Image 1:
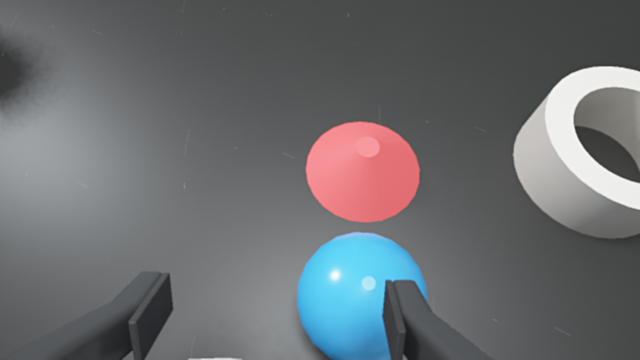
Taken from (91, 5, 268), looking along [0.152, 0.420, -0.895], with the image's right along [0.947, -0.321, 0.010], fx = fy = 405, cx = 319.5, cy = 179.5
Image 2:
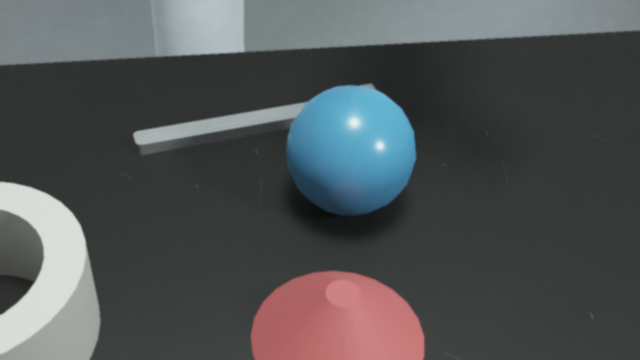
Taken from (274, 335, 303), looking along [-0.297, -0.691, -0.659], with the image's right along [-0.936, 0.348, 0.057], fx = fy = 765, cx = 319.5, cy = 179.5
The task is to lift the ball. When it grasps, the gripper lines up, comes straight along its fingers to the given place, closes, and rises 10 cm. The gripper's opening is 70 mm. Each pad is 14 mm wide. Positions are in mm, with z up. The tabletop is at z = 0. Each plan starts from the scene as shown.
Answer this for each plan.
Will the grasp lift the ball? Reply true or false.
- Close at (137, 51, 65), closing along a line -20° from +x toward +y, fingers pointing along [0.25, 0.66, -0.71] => false
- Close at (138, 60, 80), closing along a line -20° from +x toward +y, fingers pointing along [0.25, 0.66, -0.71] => false
